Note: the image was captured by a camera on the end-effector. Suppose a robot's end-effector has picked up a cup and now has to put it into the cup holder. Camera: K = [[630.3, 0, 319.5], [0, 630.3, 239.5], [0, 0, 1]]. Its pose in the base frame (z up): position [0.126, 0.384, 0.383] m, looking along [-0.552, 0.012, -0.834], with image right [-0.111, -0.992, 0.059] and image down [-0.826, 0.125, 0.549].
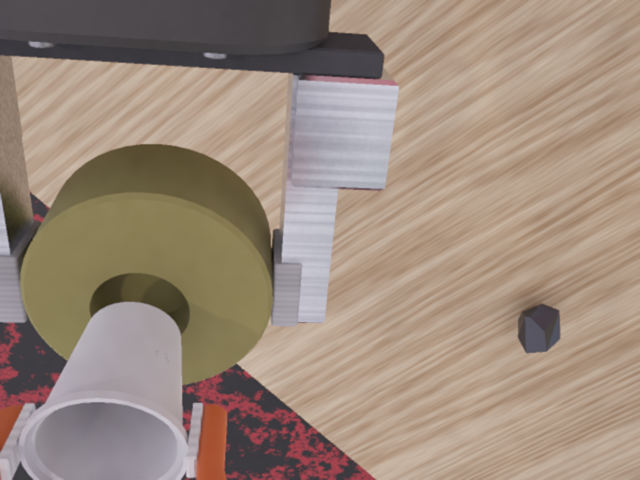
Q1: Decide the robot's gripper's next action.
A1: It's lined up and straight, so push it straight in.
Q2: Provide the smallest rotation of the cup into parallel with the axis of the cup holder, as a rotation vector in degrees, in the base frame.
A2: [0, 0, 0]
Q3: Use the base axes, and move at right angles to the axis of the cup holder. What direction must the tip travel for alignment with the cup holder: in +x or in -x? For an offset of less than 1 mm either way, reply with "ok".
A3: ok
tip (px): (134, 338)
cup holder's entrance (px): (140, 312)
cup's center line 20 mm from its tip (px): (119, 398)
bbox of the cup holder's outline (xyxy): [89, 273, 189, 348]
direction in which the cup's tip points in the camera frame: [-0.08, -0.55, 0.83]
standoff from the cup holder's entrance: 0.0099 m
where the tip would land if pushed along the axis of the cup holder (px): (140, 312)
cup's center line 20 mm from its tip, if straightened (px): (119, 398)
